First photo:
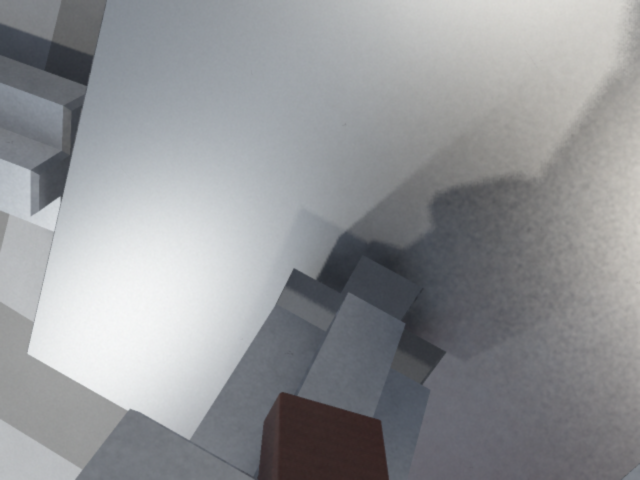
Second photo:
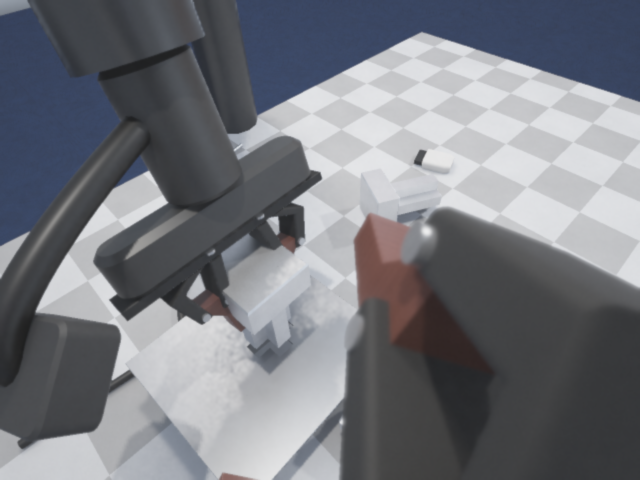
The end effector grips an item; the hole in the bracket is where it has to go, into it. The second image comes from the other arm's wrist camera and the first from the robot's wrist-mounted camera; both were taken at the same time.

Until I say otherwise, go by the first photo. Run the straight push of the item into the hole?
Yes. It's lined up and straight, so push it straight in.
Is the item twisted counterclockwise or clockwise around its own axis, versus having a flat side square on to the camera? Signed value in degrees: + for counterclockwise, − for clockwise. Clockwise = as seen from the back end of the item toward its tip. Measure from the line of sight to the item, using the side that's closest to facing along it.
-6
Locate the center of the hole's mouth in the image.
(356, 331)
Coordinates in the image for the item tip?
(342, 362)
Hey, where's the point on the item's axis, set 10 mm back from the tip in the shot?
(327, 397)
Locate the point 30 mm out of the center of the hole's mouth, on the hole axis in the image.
(310, 438)
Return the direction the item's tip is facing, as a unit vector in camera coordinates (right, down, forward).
[0.31, -0.47, 0.83]
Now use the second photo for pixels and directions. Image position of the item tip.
(268, 329)
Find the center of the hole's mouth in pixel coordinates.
(270, 335)
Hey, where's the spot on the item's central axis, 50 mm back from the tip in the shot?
(257, 287)
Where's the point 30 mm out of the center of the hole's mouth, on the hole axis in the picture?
(264, 313)
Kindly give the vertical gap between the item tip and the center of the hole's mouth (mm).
9.8 mm
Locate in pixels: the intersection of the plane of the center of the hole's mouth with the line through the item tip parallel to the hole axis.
(270, 335)
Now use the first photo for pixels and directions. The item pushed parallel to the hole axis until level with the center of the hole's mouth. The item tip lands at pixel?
(355, 331)
